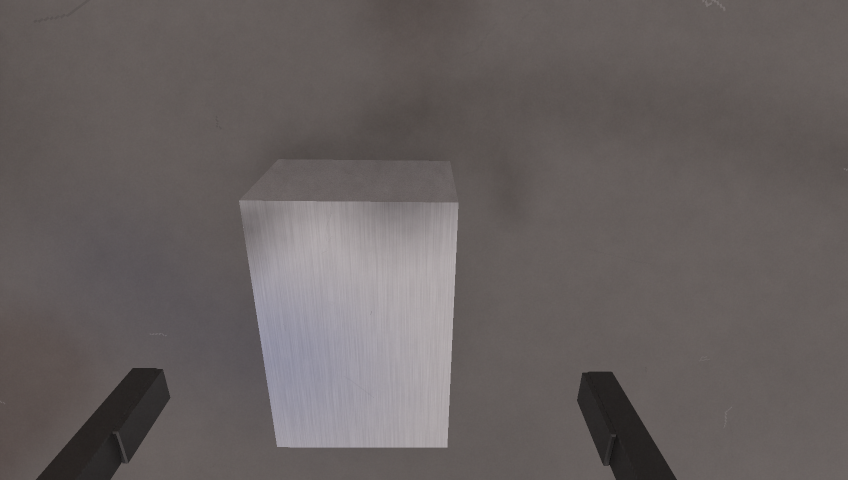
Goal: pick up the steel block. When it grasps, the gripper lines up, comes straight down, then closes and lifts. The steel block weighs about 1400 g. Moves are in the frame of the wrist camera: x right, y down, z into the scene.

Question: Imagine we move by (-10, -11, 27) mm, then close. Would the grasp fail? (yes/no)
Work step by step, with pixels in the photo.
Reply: Open fingertips: (179, 322) and (517, 325)
Their height above the table: 29 mm
Way in: clear.
The fingers overlap it by 9 mm from their tips.
Width at the pads: 54 mm
Once gripped, the pads press on it head-on.
Weight: about 1400 g
Center of mass: (363, 304), 1 mm horizontally from the middle of where it's gripped
The pads can hold that.
Answer: no

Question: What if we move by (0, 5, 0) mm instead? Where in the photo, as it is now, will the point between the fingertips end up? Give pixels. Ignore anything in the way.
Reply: (374, 404)

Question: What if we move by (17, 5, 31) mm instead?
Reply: (439, 370)

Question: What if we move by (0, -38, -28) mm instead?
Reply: (360, 230)

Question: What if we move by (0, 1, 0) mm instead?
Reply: (374, 390)

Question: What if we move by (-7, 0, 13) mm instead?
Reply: (352, 370)

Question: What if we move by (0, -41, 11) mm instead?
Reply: (378, 221)

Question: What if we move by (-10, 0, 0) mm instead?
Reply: (333, 384)
